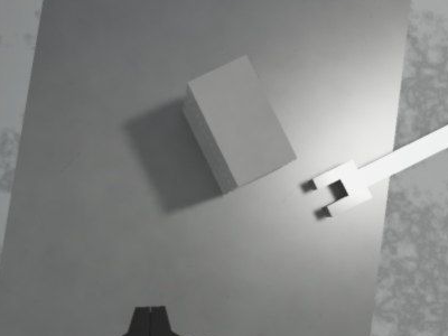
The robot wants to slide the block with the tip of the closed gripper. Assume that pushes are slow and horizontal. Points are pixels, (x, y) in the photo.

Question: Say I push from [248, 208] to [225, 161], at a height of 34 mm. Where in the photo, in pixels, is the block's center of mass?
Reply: [233, 132]

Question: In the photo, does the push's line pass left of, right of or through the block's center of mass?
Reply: Left of it

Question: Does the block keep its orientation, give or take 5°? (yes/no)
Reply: no
